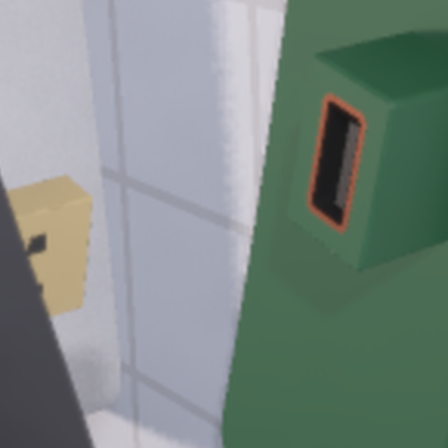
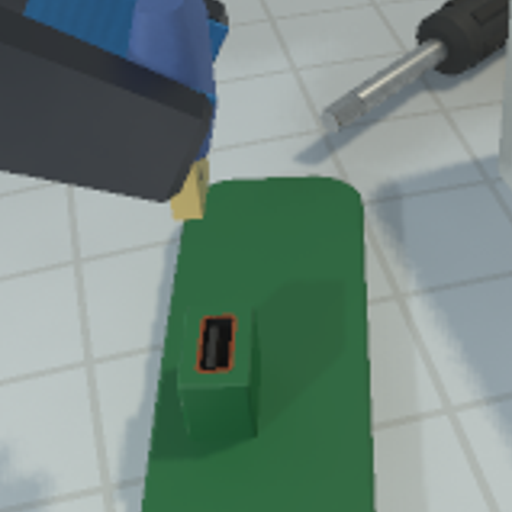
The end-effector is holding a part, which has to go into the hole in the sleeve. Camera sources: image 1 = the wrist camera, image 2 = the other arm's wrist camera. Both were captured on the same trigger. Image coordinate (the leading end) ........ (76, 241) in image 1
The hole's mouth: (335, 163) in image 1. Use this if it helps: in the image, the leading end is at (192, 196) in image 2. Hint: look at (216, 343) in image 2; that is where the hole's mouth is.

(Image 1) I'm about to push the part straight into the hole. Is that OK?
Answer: Yes. It's lined up and straight, so guide it straight in.
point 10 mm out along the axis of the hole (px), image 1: (260, 185)
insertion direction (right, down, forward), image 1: [0.89, -0.26, 0.37]
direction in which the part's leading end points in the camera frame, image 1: [0.89, -0.26, 0.37]
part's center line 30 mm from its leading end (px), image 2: (166, 20)
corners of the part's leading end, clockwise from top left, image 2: (181, 173), (210, 172), (203, 220), (173, 221)
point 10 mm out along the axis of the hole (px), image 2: (209, 300)
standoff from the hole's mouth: 32 mm
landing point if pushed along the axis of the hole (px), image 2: (216, 342)
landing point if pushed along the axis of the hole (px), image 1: (336, 165)
